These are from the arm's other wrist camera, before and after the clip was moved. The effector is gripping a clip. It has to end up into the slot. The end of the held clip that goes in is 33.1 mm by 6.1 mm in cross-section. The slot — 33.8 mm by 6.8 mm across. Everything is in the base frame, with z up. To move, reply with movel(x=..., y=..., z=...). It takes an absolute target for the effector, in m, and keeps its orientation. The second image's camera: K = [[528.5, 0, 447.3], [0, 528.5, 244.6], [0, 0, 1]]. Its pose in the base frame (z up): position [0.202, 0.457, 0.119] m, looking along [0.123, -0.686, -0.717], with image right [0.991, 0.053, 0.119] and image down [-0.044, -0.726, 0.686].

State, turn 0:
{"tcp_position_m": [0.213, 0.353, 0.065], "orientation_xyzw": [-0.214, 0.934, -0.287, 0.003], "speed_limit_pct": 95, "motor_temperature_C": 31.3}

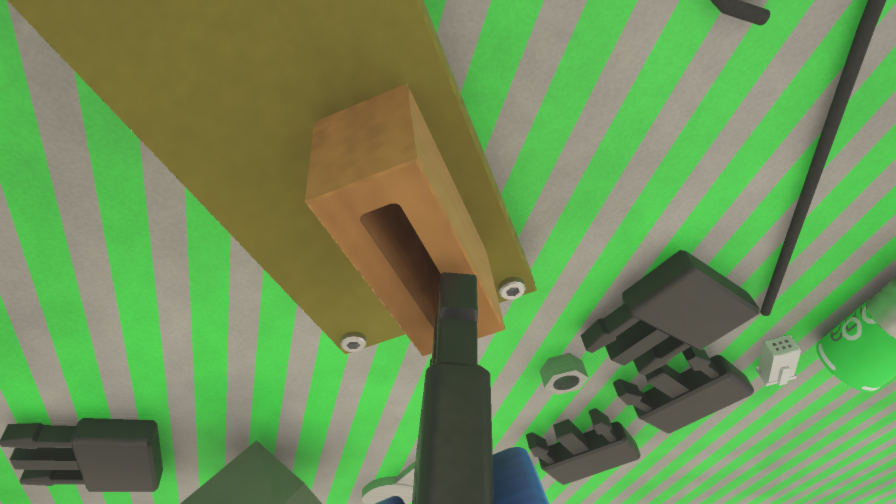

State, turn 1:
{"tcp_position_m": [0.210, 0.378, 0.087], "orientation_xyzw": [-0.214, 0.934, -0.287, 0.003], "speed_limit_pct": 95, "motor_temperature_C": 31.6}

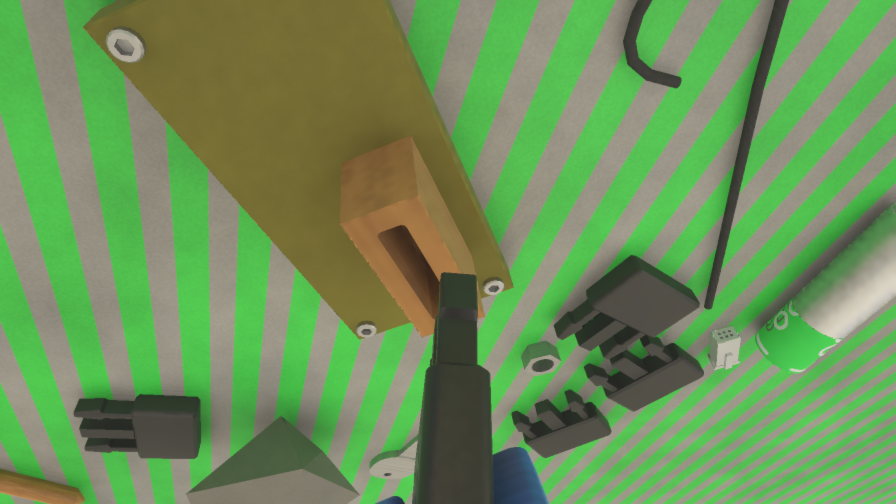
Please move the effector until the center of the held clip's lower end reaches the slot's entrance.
movel(x=0.207, y=0.366, z=0.063)

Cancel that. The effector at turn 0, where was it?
[0.213, 0.353, 0.065]

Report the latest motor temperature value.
31.6 C
